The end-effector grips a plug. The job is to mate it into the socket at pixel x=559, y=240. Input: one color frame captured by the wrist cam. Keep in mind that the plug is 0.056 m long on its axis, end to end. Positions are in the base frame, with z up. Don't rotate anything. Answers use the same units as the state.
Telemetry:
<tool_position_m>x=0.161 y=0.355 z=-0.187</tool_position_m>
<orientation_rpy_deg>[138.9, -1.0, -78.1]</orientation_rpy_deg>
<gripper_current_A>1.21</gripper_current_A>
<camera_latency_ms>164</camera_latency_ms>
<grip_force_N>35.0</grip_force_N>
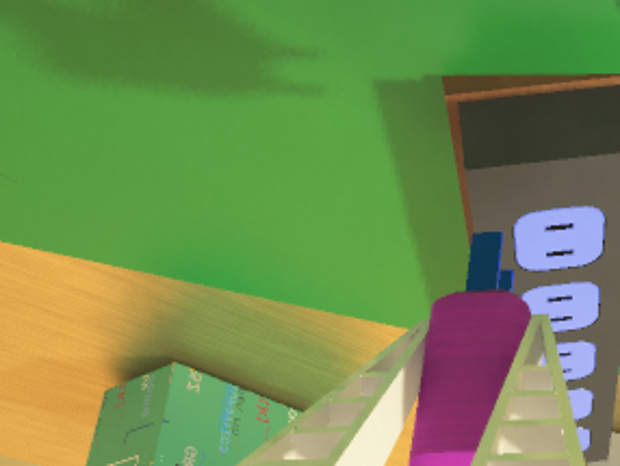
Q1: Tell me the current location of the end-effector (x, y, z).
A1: x=0.161 y=0.355 z=-0.187

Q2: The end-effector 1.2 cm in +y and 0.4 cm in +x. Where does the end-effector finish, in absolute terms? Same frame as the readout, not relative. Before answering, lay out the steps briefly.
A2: Now at x=0.161 y=0.355 z=-0.187
Move by x=0.004 y=0.012 z=0.000
x: 0.161 + 0.004 = 0.165
y: 0.355 + 0.012 = 0.367
z: -0.187 + 0.000 = -0.187
Final answer: x=0.165 y=0.367 z=-0.187
